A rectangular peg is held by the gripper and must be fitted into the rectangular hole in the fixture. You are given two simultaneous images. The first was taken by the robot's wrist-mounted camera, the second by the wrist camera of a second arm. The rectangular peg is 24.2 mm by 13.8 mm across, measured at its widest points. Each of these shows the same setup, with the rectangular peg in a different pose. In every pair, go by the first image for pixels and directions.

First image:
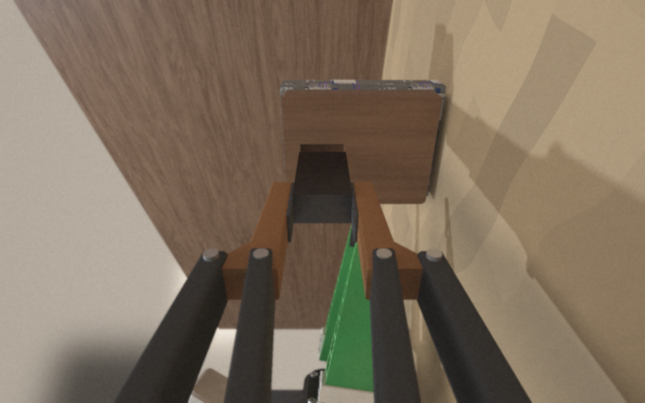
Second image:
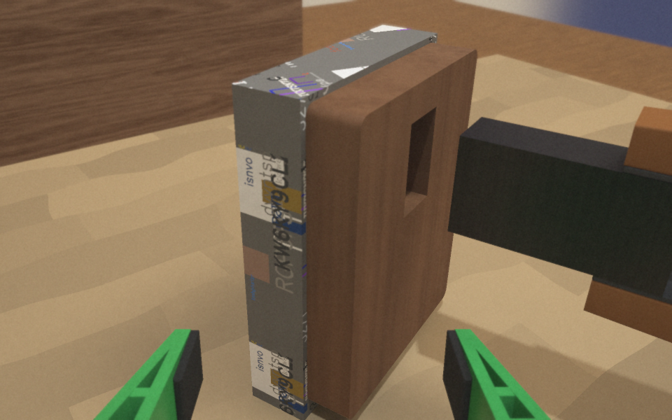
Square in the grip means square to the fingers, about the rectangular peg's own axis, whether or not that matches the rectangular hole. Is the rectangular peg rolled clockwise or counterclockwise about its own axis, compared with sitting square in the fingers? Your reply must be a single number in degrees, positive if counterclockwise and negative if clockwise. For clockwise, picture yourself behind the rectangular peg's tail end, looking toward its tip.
0
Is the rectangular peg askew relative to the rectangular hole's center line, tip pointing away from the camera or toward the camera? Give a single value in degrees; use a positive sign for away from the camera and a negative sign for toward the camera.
0
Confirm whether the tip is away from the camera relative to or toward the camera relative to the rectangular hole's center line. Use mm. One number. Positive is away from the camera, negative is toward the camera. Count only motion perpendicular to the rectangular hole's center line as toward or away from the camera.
0.0
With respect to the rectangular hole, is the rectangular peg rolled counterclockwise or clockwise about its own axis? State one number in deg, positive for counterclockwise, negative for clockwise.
0
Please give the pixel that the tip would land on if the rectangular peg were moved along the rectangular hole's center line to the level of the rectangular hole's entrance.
(322, 156)
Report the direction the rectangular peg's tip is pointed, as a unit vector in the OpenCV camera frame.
[0.00, -0.49, 0.87]
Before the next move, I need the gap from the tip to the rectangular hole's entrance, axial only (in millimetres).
11.4 mm

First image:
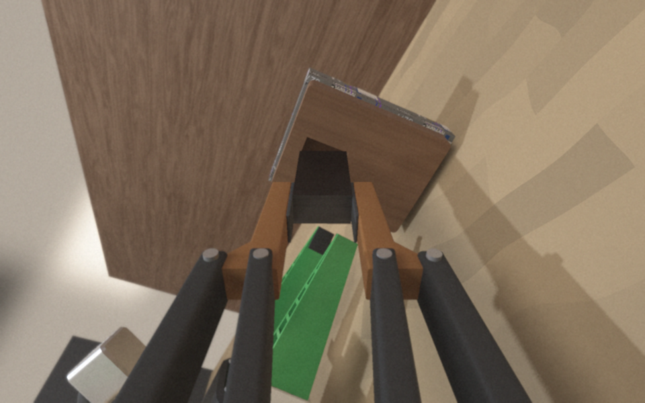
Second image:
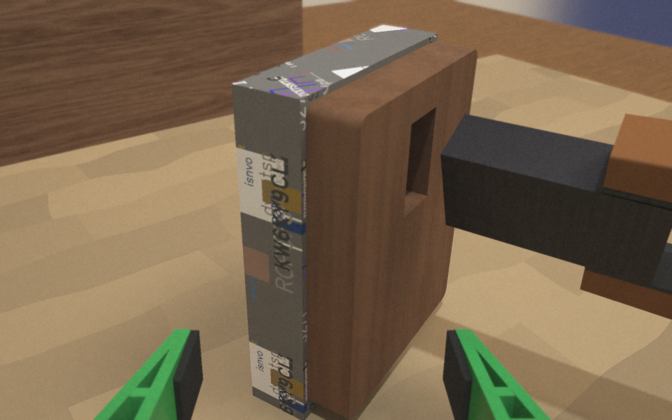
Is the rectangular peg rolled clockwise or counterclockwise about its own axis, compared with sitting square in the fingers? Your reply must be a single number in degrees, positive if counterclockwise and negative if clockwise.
0
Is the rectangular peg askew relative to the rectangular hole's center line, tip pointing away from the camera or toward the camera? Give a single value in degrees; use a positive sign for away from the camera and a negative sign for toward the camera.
0
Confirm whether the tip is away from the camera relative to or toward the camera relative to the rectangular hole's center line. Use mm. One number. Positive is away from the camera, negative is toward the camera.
0.0
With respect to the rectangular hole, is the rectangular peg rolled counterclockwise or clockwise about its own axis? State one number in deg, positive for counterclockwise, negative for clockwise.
22
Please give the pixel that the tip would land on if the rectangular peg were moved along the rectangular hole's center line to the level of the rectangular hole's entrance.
(323, 156)
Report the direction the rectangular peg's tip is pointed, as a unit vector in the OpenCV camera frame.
[0.01, -0.51, 0.86]
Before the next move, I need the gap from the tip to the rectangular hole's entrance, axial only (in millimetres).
9.1 mm

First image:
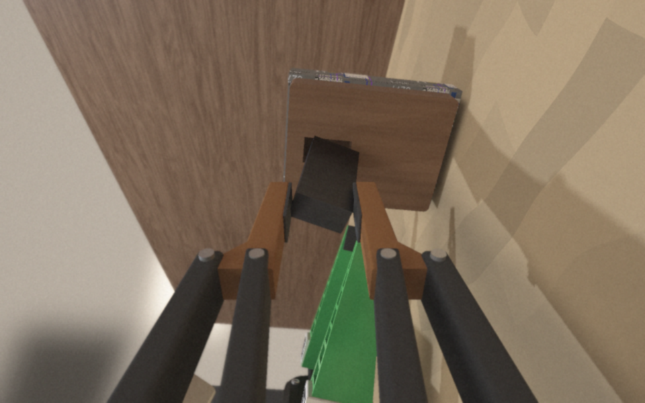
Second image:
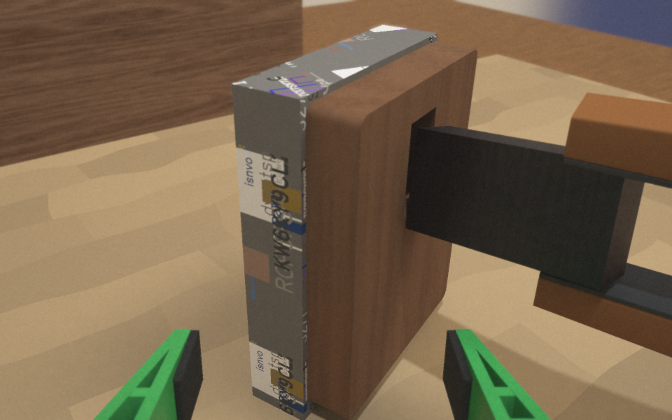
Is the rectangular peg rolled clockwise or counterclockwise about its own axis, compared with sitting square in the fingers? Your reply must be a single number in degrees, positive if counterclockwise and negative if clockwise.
-19
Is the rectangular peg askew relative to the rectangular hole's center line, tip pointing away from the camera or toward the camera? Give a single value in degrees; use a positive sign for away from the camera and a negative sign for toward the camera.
-10
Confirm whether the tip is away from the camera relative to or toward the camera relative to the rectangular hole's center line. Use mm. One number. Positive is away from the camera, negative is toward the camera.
0.6
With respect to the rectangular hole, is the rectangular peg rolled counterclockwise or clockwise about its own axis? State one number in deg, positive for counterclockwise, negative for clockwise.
-14
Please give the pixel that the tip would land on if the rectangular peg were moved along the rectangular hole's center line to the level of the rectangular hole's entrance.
(332, 152)
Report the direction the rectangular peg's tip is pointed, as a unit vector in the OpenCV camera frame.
[0.14, -0.63, 0.76]
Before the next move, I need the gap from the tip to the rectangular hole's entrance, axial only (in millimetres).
2.5 mm

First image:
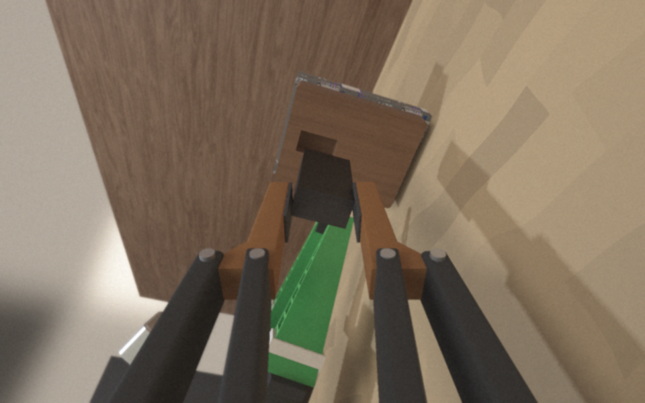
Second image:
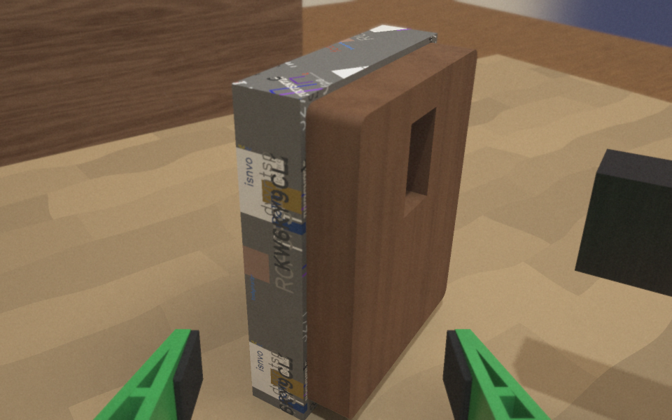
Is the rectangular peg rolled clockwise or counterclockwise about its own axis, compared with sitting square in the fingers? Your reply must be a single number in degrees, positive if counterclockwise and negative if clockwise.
-15
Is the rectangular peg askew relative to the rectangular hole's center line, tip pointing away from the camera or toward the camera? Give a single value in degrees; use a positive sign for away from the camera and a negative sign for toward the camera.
2
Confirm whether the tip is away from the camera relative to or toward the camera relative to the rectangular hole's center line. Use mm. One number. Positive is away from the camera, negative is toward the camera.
-3.6
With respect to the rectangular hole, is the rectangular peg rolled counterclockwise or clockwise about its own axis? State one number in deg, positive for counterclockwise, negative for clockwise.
1
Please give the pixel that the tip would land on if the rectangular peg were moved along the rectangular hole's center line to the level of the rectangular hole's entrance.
(323, 140)
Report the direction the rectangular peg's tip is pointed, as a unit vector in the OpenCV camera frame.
[0.02, -0.46, 0.89]
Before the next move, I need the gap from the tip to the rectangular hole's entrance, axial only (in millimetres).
39.6 mm

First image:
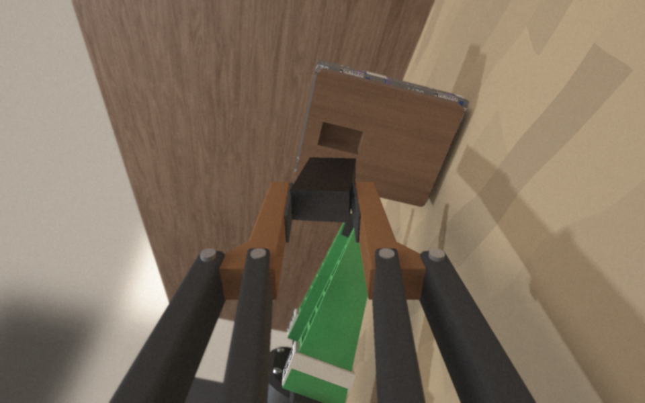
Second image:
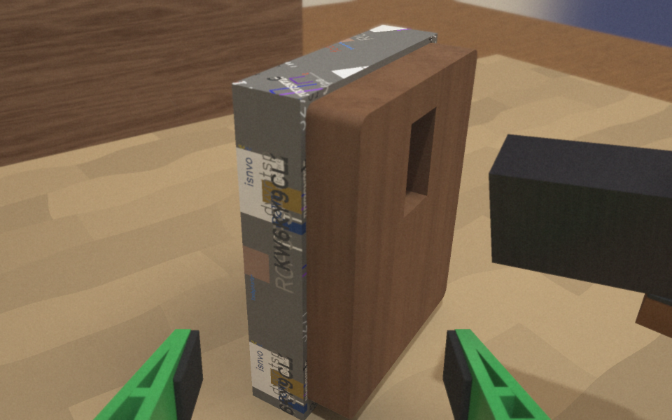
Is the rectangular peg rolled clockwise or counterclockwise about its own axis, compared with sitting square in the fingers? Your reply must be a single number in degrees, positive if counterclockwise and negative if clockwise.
1
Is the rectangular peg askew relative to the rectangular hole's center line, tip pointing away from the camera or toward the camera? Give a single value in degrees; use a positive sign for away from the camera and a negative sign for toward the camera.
4
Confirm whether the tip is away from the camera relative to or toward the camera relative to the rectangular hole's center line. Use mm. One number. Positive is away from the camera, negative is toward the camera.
10.1
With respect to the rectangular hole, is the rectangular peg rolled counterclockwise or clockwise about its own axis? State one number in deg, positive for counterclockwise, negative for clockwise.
14
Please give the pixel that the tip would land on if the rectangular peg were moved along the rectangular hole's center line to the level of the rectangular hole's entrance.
(333, 154)
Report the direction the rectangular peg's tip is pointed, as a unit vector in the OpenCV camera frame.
[0.14, -0.40, 0.91]
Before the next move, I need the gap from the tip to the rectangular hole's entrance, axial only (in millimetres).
23.2 mm
